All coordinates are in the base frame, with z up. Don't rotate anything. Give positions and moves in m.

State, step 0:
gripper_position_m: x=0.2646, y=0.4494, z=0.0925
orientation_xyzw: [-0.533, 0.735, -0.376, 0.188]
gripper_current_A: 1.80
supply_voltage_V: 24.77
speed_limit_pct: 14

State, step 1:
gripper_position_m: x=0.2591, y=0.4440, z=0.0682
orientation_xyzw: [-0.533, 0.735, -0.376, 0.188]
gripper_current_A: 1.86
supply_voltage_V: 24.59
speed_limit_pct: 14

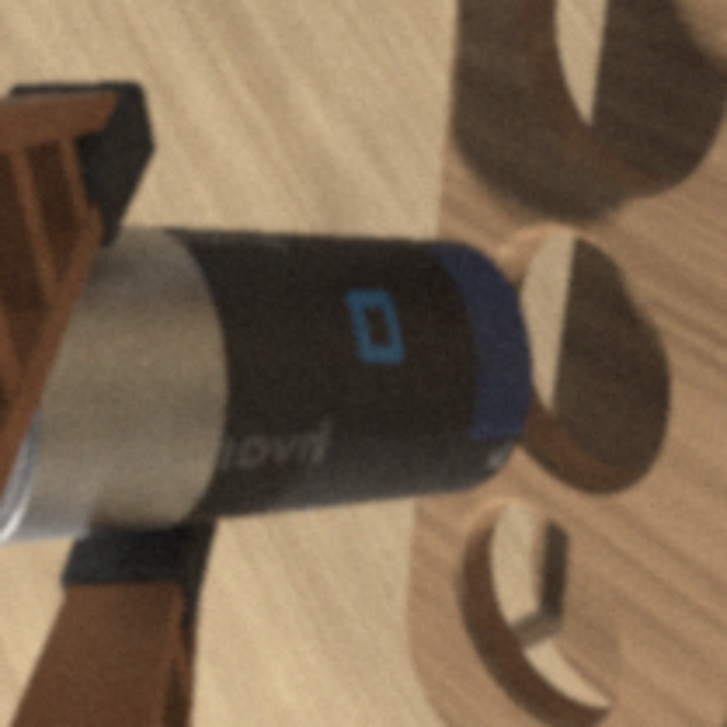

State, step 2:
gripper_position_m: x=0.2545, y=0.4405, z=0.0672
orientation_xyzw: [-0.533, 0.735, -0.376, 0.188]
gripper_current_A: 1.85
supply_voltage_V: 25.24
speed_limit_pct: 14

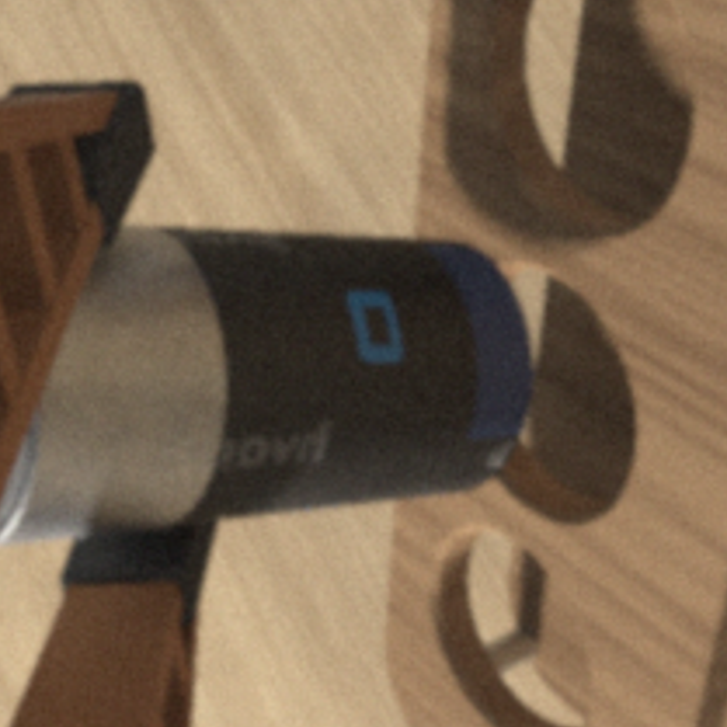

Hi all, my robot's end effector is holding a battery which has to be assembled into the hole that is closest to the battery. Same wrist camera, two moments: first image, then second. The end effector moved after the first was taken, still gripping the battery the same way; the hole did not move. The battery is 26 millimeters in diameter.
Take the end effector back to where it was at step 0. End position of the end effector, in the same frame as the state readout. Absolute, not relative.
x=0.2646, y=0.4494, z=0.0925
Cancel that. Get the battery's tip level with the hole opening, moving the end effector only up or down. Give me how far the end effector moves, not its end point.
x=0.0000, y=0.0000, z=-0.0091
